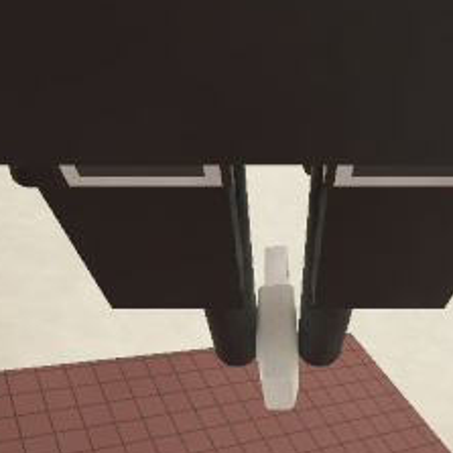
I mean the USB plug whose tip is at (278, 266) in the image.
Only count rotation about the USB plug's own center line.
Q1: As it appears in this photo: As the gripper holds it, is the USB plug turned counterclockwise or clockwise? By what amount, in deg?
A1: counterclockwise, 5 deg
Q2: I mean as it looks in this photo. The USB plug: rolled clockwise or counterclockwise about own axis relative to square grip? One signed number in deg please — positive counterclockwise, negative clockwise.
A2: +5
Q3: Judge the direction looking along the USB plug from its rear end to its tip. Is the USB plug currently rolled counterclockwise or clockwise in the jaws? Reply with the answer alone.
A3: counterclockwise
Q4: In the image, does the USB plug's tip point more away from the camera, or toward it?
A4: away
